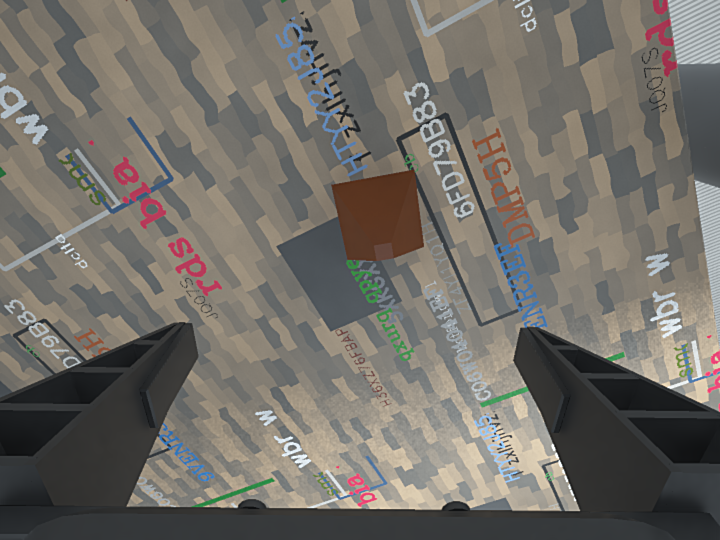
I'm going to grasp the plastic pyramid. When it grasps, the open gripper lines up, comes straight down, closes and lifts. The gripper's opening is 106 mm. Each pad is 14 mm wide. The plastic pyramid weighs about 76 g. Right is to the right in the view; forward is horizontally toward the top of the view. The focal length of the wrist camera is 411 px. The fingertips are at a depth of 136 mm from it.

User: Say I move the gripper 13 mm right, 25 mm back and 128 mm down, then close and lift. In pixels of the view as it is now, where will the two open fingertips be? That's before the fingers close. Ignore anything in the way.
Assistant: (295, 253) and (461, 256)

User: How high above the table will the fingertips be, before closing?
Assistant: 40 mm

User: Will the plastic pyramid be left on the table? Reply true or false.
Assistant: false
